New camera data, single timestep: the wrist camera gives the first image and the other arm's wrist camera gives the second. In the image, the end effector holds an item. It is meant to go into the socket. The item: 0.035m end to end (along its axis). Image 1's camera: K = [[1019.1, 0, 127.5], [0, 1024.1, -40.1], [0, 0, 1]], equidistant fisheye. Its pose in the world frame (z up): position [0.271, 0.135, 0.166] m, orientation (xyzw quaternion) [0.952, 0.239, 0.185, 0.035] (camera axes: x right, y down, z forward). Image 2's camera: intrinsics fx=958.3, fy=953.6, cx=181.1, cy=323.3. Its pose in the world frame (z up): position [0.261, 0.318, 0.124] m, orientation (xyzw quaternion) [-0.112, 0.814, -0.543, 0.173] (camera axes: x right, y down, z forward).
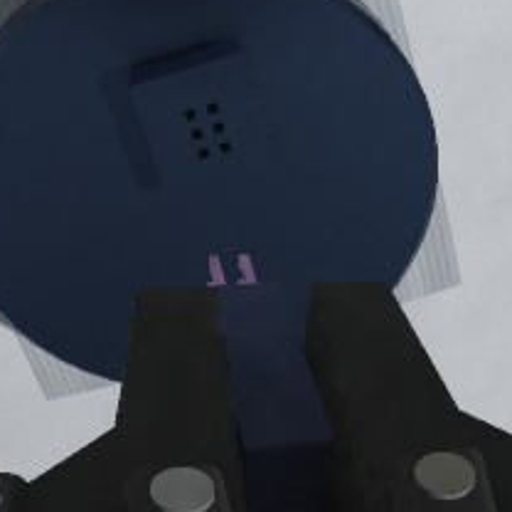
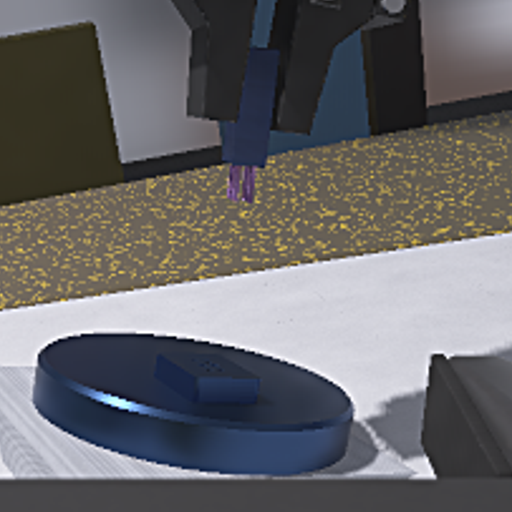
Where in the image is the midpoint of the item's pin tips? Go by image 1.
(226, 284)

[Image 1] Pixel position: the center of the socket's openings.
(207, 131)

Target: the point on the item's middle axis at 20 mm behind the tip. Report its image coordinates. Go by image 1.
(256, 390)

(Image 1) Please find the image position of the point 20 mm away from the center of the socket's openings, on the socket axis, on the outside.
(218, 196)

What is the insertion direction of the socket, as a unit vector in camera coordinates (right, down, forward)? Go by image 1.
[0.00, -0.28, 0.96]

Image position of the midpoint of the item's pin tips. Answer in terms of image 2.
(239, 200)

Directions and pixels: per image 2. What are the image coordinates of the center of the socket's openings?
(208, 365)

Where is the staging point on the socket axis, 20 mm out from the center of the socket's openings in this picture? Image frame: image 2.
(221, 285)

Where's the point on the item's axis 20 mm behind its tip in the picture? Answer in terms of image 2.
(249, 114)

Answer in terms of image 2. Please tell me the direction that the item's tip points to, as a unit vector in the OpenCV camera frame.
[-0.10, 0.97, 0.23]

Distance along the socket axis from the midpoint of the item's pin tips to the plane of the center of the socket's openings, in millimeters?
40.9 mm

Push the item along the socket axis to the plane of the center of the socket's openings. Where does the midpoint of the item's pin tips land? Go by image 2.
(210, 365)

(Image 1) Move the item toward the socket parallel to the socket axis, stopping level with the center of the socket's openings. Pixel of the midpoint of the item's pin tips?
(203, 133)

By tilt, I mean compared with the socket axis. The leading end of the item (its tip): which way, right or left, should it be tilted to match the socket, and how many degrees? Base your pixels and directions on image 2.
Left, 3.4°

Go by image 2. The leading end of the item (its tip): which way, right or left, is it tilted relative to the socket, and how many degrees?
Right, 3.4°

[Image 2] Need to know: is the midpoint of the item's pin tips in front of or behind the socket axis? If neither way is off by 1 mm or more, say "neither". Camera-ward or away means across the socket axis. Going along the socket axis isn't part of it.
neither

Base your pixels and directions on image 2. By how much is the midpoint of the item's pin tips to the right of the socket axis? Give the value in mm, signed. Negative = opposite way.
0.6

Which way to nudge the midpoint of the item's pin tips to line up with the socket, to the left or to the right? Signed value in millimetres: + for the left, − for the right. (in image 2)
0.6

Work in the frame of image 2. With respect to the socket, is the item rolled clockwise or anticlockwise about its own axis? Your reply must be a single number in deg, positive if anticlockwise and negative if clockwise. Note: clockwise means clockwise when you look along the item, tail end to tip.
-18.1

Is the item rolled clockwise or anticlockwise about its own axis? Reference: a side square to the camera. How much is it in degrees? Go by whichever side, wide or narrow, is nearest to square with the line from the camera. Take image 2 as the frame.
Hard to tell from this view: somewhere between 2.0° clockwise and 33.0° anticlockwise. A closer look or another angle would help.

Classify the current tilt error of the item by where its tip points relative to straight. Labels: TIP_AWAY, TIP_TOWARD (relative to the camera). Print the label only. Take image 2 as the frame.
TIP_AWAY

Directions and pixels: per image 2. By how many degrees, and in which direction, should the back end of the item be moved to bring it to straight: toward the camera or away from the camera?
2.1°, away from the camera

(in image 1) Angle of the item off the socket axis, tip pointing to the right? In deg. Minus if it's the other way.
-3.9

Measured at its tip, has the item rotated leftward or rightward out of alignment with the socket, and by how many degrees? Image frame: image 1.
Leftward, 3.9°

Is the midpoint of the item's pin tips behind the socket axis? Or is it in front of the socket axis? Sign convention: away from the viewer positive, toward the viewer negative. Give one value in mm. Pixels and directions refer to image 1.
0.1
